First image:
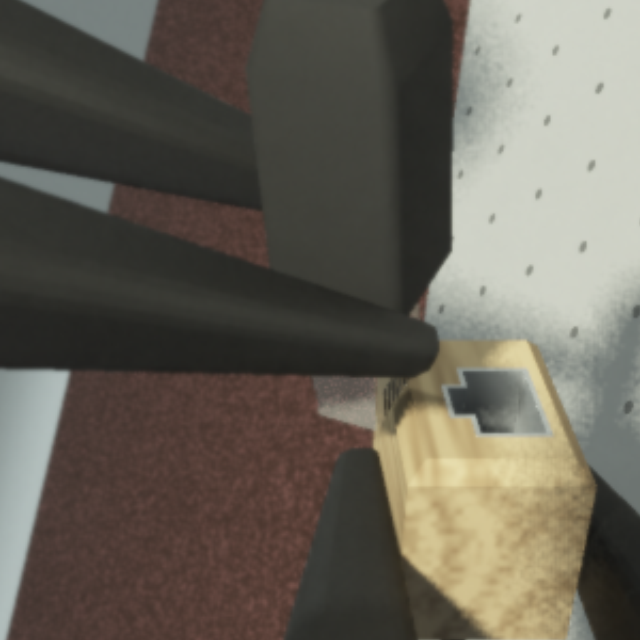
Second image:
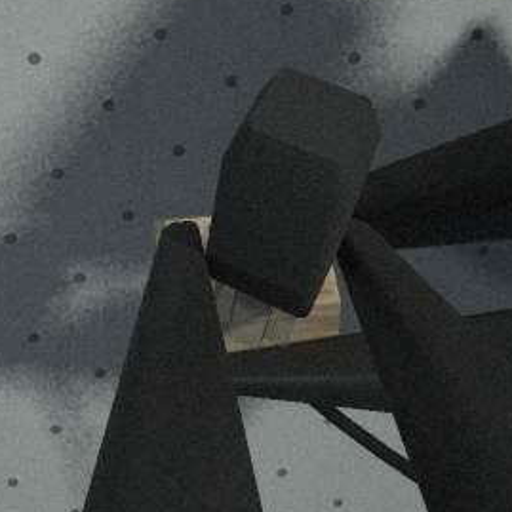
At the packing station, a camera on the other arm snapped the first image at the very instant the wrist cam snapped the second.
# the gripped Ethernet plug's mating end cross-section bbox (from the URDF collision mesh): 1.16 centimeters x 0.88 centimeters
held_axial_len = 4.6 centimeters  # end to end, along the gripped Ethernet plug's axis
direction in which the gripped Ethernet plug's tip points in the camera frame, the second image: [-0.01, 0.61, 0.79]
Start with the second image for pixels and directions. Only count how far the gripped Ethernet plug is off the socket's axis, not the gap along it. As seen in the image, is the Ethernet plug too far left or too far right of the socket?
Too far right
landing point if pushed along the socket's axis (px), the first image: [369, 398]
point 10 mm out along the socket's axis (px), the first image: [514, 320]
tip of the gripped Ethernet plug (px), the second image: [256, 312]
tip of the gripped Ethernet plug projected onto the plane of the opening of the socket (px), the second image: [256, 317]
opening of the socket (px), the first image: [502, 401]
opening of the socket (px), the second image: [248, 239]
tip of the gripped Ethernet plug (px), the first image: [370, 389]
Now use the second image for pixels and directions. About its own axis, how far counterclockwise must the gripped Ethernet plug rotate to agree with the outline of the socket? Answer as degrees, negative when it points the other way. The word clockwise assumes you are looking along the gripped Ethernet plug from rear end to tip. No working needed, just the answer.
29
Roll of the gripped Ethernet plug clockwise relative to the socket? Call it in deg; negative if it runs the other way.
29
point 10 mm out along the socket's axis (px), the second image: [246, 197]
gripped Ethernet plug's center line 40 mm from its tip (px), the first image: [350, 39]
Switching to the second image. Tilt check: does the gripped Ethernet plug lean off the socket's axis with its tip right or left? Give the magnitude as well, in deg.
left, 9°
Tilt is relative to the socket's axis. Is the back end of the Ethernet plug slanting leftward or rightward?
It slants rightward.
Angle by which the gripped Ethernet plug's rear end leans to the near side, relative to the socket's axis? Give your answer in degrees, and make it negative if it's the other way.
6
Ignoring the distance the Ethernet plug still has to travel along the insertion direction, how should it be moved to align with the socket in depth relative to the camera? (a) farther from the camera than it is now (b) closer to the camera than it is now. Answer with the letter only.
a
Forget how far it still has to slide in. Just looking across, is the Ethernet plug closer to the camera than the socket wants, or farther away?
closer
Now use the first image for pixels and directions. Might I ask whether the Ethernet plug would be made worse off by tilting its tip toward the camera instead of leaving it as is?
No
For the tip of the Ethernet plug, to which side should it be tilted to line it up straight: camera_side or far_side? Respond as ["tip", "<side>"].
["tip", "camera_side"]
